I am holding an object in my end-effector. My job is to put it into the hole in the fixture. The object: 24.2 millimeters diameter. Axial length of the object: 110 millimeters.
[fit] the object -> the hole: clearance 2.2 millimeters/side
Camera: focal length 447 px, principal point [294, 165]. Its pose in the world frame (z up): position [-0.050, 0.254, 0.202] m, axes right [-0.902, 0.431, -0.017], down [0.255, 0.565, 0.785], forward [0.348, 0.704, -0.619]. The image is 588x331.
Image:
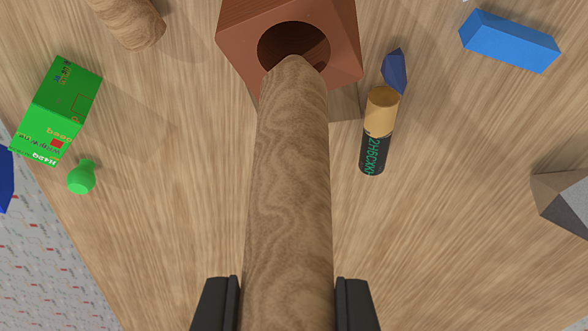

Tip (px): [294, 64]
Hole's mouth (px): [293, 52]
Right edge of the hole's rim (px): [330, 54]
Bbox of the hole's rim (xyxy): [257, 20, 330, 81]
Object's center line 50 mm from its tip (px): [291, 166]
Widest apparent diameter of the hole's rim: 74 px
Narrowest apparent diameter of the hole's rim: 60 px
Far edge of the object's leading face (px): [294, 73]
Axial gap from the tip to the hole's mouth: 4.2 mm
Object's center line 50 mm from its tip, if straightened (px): [291, 167]
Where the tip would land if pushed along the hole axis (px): [294, 57]
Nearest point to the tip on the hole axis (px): [293, 59]
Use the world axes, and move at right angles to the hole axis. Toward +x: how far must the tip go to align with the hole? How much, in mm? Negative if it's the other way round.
-0.6
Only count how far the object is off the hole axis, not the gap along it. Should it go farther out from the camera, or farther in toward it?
Farther in toward the camera, 2.1 mm.
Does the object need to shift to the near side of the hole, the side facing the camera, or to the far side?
near
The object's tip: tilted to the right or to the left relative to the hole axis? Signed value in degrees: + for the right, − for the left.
0.2
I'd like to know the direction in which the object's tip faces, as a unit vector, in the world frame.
[0.00, 0.00, -1.00]
